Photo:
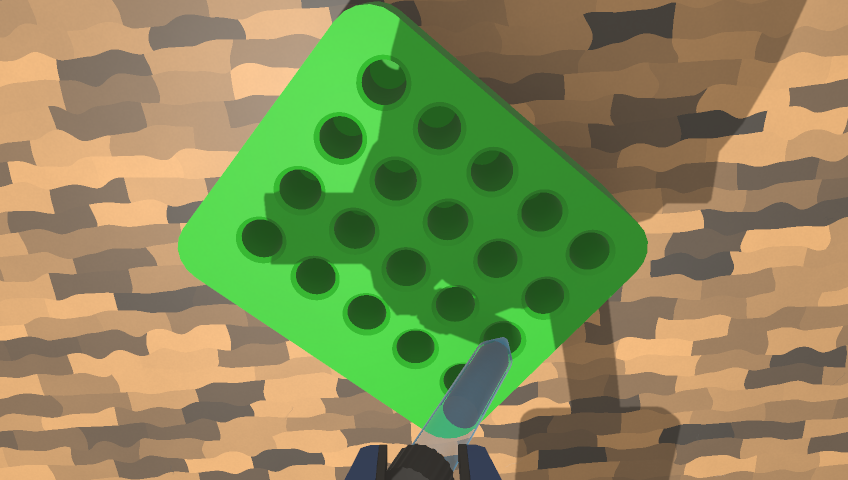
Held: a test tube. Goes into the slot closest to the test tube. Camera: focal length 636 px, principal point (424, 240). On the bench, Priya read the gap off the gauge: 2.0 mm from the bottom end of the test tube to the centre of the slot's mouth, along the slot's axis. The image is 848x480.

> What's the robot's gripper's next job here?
Tilt the test tube's tail end 22.7° to the right and 6.3° away from the viewer, pivoting on its tip. Move the test tube 1.3 mm away from the viewer. Then guide it straight in.
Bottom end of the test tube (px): (503, 341)
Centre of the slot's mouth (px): (502, 341)
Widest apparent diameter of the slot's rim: 38 px
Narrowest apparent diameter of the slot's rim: 33 px
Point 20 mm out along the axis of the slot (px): (511, 379)
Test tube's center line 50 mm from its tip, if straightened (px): (530, 456)
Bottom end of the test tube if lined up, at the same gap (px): (503, 345)
